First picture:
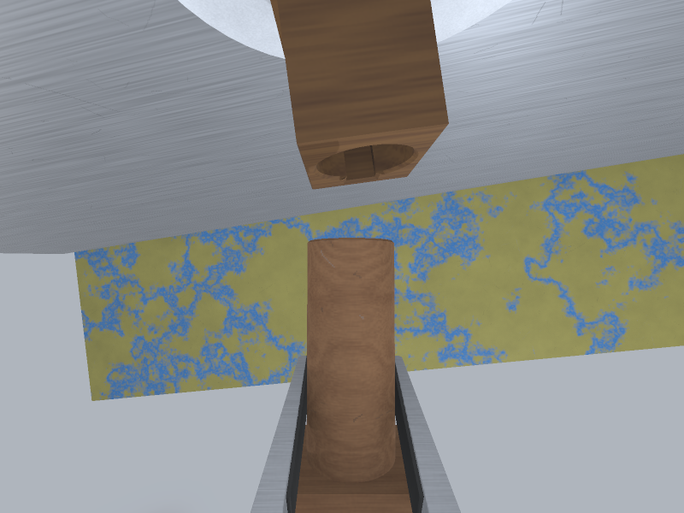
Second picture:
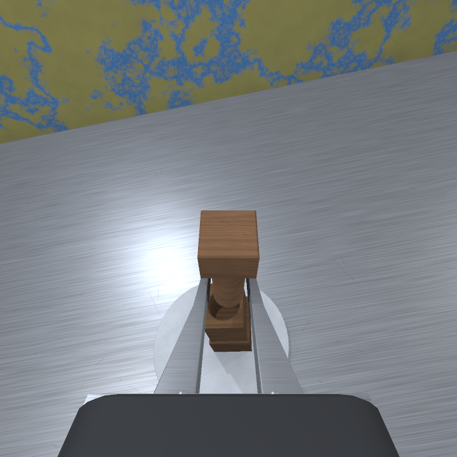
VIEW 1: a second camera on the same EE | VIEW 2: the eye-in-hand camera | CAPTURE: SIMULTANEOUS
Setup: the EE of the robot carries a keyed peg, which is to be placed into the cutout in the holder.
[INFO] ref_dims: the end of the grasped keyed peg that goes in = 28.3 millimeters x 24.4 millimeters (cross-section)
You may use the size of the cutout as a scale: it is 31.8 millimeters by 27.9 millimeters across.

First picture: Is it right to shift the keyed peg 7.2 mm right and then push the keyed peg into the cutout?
Not yet. Tilt the keyed peg's back end 8 deg right, pivoting on its leading end. Then make that move, and guide it straight in.
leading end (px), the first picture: [350, 241]
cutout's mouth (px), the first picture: [365, 164]
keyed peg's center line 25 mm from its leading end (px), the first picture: [350, 330]
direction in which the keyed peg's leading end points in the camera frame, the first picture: [0.00, -1.00, 0.03]
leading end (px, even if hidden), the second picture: [228, 293]
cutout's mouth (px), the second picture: [223, 304]
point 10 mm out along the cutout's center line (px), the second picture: [221, 299]
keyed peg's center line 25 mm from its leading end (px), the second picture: [228, 279]
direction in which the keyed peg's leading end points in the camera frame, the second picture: [0.00, 0.60, 0.80]
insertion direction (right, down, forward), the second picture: [0.14, 0.60, 0.79]
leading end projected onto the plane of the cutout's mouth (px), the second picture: [231, 303]
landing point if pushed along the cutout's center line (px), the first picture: [340, 168]
